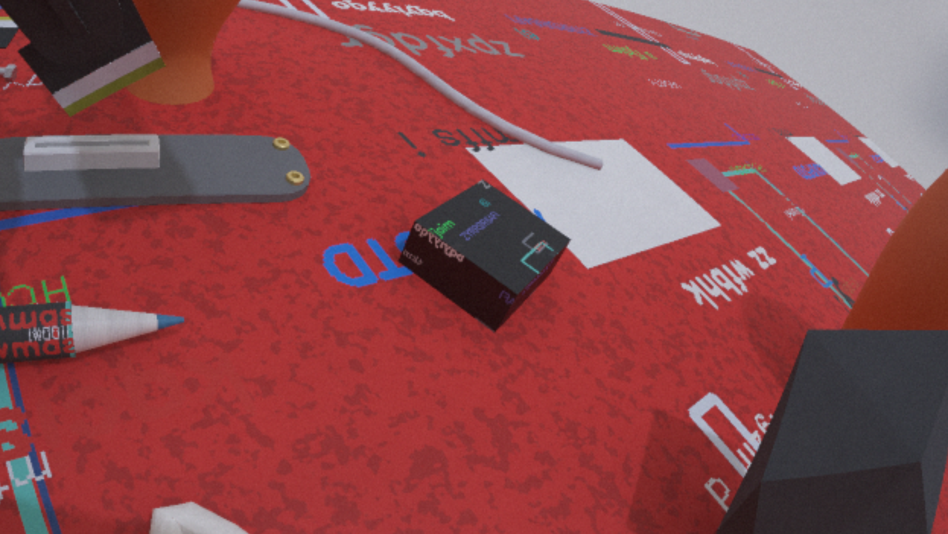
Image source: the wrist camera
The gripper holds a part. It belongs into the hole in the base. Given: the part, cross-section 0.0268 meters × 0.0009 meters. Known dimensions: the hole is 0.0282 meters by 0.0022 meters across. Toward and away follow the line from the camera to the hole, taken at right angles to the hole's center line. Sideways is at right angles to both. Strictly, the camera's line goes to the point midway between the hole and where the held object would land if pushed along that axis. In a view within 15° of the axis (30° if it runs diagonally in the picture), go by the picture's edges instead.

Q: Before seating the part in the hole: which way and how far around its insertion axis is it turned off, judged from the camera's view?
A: counterclockwise 10°

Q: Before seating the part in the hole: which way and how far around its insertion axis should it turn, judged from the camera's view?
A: clockwise 10°

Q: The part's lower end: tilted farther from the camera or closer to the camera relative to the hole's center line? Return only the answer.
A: farther

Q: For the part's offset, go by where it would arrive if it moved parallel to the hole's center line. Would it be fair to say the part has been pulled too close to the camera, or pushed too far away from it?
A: pushed

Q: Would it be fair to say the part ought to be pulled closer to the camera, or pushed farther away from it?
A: pulled

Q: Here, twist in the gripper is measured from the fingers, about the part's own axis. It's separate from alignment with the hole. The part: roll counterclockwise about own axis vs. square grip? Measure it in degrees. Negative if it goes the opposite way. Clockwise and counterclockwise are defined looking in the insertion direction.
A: 0

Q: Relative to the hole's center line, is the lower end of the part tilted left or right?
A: right

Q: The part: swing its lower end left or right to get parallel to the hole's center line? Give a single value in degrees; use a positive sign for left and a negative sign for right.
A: 25

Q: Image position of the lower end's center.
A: (116, 90)

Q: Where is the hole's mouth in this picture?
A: (91, 142)

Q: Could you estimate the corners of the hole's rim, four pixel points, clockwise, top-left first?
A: (35, 141), (148, 139), (148, 144), (34, 146)

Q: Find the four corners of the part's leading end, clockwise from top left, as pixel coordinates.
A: (70, 113), (163, 64), (164, 66), (71, 116)

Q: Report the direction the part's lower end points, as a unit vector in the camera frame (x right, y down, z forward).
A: [-0.05, 0.29, 0.96]

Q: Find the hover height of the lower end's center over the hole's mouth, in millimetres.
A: 9 mm

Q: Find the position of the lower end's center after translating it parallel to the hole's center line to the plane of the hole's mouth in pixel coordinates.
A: (114, 121)

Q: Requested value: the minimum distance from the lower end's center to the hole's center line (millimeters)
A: 11 mm
